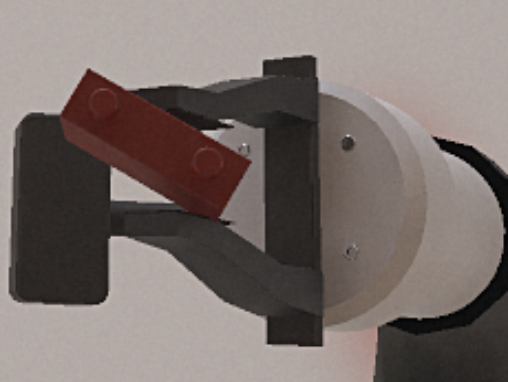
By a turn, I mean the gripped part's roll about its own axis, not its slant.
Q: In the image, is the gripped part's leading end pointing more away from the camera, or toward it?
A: toward

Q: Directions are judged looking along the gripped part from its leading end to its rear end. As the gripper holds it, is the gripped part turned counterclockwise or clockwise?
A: clockwise
